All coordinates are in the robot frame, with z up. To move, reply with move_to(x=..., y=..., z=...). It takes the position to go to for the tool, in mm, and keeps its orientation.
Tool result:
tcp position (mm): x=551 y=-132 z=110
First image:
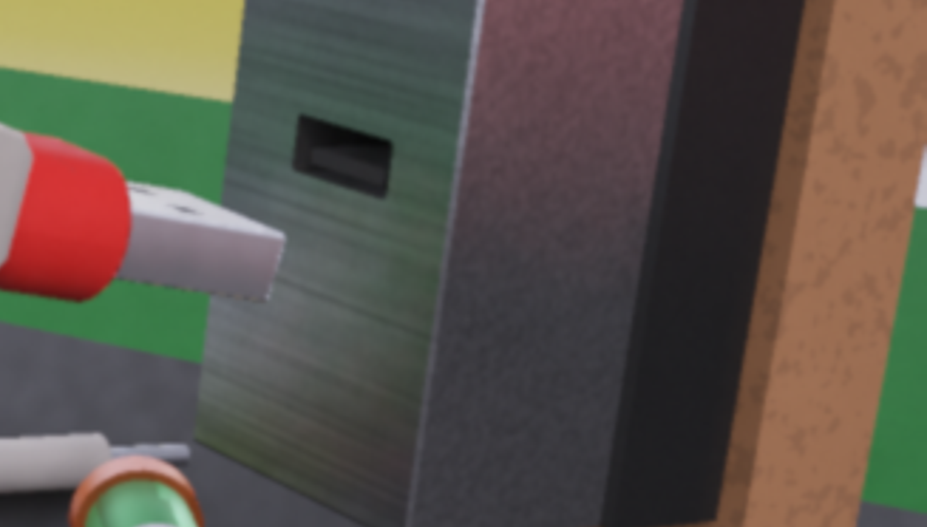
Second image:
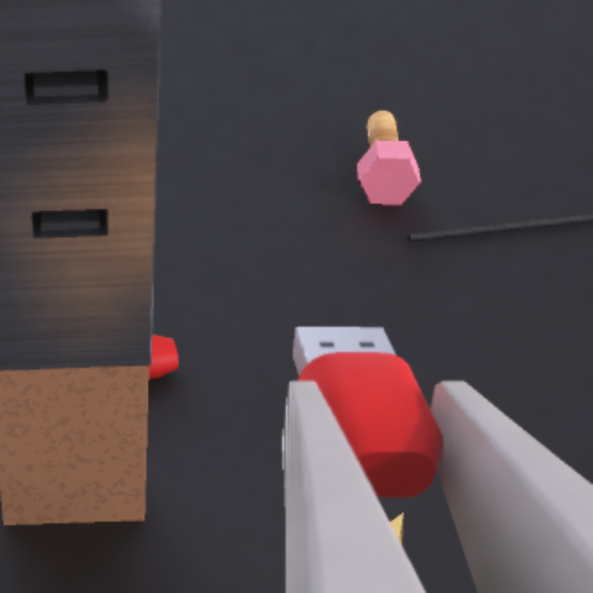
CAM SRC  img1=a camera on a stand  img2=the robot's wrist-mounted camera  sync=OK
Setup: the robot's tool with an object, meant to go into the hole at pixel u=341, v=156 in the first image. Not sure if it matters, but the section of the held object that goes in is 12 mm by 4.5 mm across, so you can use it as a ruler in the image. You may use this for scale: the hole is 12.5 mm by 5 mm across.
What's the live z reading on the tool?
110
